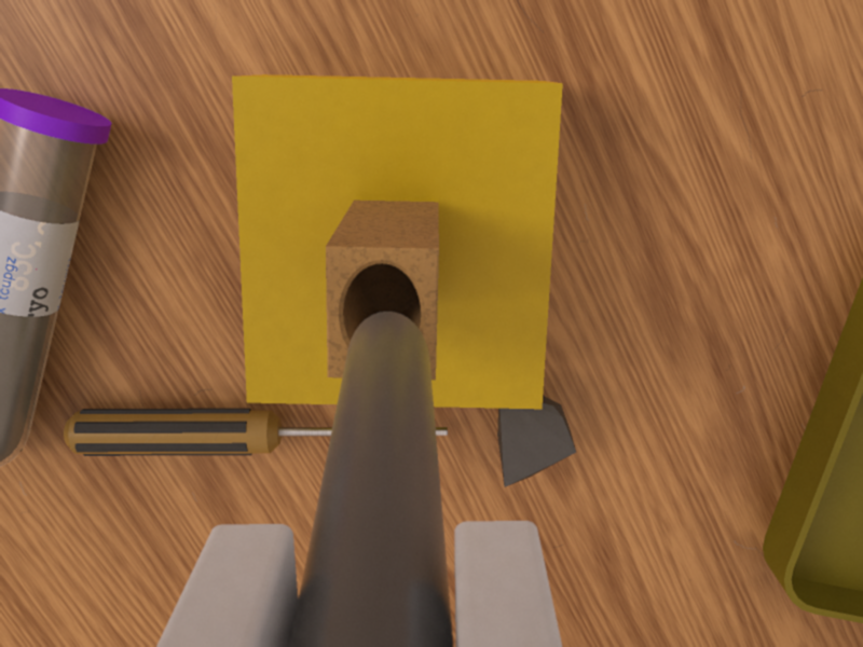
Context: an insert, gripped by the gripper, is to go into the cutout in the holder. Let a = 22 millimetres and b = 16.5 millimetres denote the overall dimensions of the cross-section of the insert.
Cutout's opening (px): [381, 315]
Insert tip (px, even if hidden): [388, 363]
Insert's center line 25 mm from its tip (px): [385, 413]
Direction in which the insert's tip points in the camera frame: [-0.03, -0.29, 0.96]
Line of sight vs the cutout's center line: 17°
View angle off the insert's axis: 20°
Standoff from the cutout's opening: 14.6 mm
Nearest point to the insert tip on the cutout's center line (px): [377, 336]
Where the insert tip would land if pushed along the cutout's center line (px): [392, 340]

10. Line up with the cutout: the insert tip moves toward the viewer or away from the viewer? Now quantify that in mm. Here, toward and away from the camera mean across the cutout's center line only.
5.1 mm toward

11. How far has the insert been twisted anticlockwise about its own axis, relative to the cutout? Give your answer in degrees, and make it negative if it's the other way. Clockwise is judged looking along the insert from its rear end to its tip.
2
